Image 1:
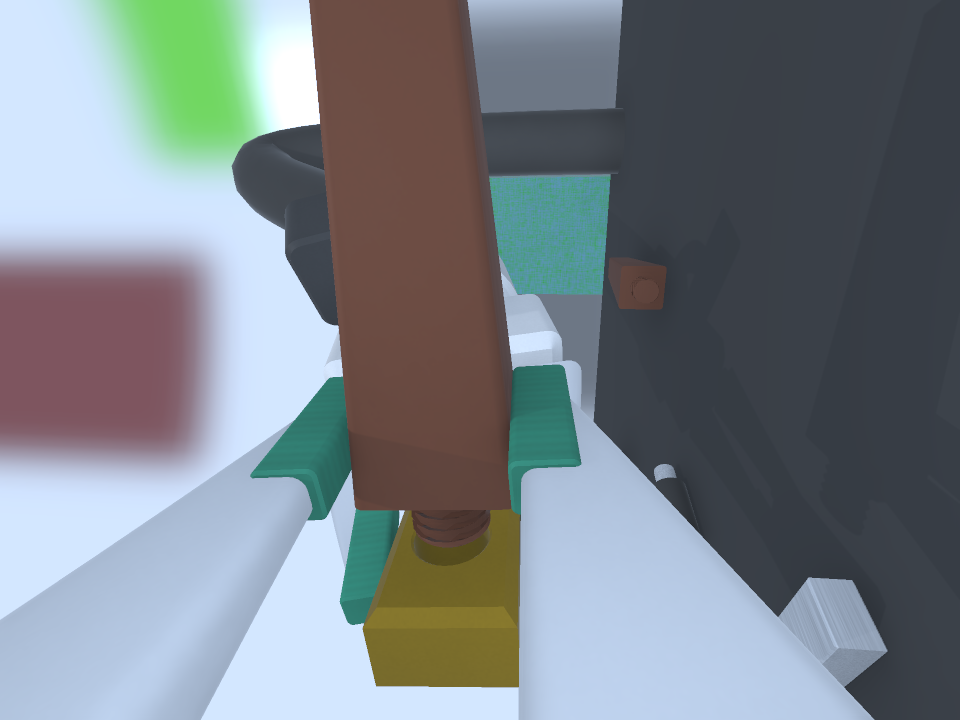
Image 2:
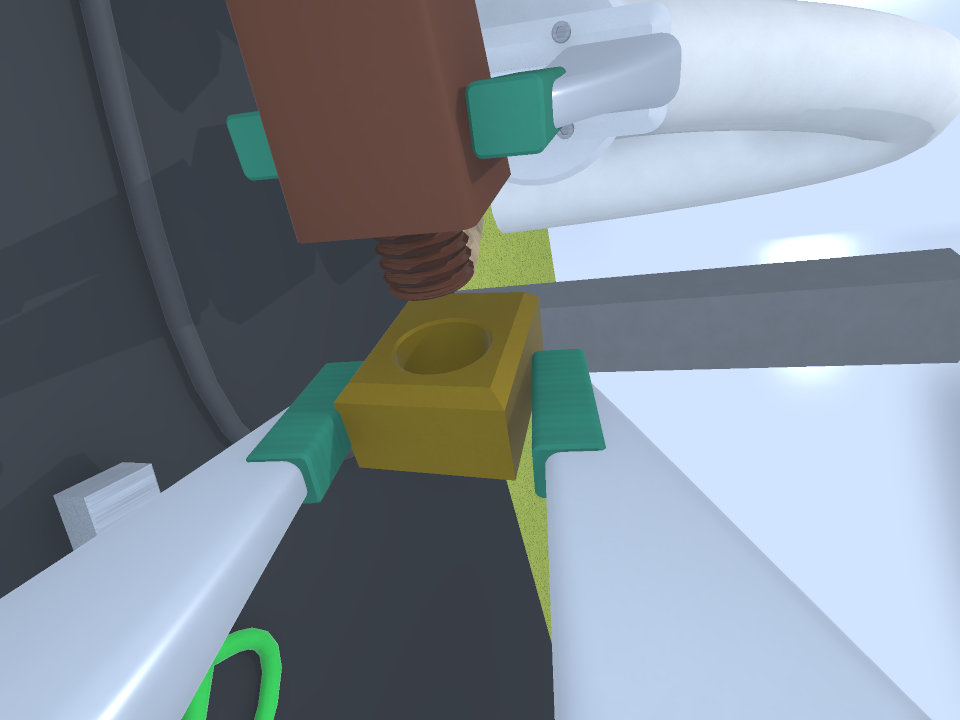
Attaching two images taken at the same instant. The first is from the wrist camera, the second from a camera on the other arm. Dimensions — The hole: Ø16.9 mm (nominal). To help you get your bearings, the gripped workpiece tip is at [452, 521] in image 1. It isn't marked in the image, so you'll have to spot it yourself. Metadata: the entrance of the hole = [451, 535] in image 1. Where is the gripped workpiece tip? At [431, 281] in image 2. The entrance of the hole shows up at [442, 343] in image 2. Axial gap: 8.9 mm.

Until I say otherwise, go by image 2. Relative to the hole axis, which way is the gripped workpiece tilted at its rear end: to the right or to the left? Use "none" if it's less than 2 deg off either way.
none

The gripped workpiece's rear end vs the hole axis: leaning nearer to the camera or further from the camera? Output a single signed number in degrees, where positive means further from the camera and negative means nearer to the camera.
0

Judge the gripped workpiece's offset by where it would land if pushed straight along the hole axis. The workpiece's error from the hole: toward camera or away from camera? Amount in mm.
Away from camera, 7.0 mm.

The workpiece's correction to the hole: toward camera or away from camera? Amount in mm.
Toward camera, 7.0 mm.
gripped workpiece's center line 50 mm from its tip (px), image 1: [426, 276]
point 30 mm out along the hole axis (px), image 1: [434, 413]
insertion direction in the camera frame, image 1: [0.09, 0.94, 0.34]
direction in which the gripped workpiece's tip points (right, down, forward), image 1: [0.07, 0.94, 0.34]
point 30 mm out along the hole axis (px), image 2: [402, 167]
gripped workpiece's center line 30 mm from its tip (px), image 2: [384, 92]
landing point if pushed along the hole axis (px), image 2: [441, 324]
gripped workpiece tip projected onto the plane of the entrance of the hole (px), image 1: [457, 557]

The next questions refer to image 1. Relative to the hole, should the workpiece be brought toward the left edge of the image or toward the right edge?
It should be brought toward the left edge.

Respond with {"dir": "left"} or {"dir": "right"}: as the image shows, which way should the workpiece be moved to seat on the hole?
{"dir": "left"}
